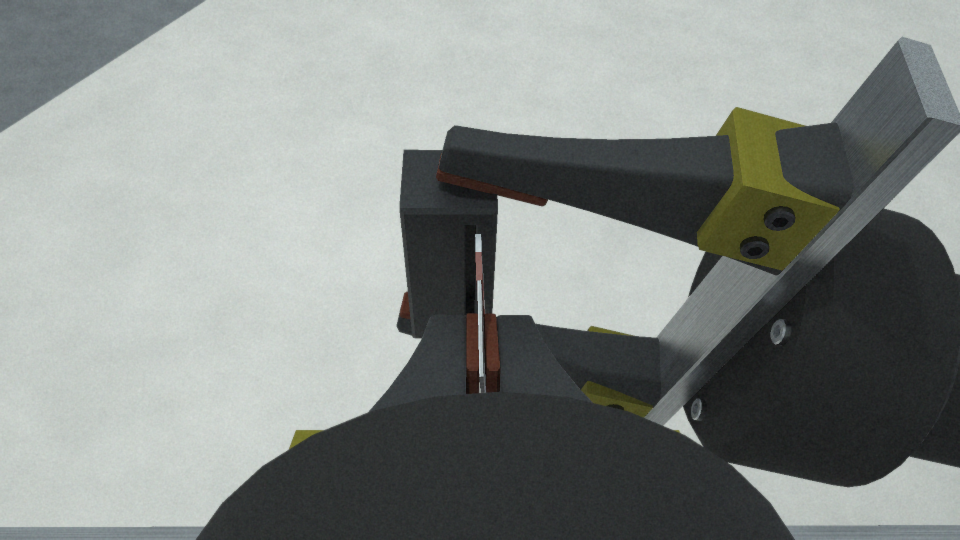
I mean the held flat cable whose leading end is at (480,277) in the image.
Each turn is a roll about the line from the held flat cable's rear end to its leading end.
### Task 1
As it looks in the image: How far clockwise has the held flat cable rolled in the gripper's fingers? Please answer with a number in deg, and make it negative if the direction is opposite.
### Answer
-3
